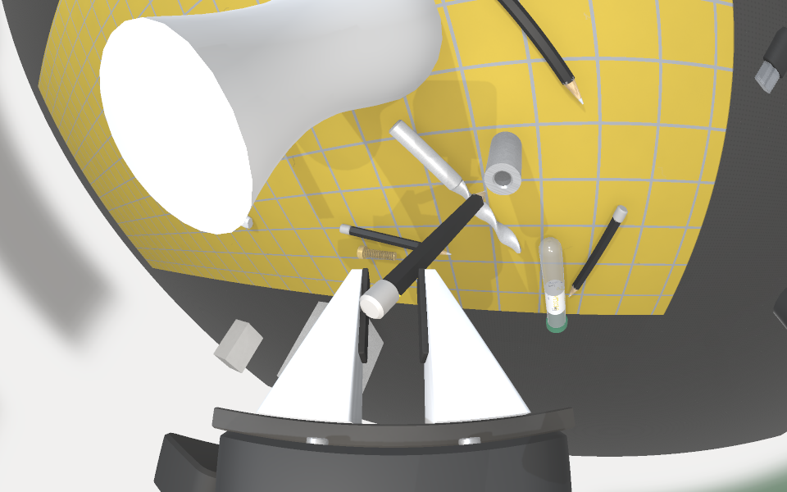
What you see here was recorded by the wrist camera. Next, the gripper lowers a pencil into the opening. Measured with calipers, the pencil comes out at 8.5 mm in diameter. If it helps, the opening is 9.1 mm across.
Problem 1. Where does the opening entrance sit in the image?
(502, 179)
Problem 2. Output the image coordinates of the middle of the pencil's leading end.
(485, 191)
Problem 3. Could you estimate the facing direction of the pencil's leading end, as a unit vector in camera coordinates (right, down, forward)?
[0.54, -0.46, 0.70]
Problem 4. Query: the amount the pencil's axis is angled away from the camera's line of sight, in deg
26°
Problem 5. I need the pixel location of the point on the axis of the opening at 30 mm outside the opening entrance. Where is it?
(498, 214)
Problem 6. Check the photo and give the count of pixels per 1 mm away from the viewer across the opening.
1.6
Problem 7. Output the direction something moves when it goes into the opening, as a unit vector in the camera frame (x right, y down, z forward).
[0.33, -0.68, 0.65]
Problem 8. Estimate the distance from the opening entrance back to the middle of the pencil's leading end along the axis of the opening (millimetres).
6.5 mm
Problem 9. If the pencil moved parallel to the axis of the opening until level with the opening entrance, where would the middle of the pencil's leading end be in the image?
(487, 184)
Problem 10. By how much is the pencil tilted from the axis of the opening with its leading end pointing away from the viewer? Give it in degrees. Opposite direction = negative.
12
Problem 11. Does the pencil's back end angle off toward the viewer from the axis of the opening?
Yes
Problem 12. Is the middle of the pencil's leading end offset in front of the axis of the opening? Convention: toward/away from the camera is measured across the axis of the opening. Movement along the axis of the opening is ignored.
No
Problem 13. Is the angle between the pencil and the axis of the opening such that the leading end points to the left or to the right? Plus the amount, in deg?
Right, 13°
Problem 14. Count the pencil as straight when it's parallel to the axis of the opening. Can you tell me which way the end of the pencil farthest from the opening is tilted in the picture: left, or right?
Left
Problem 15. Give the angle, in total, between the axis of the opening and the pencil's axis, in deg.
18°
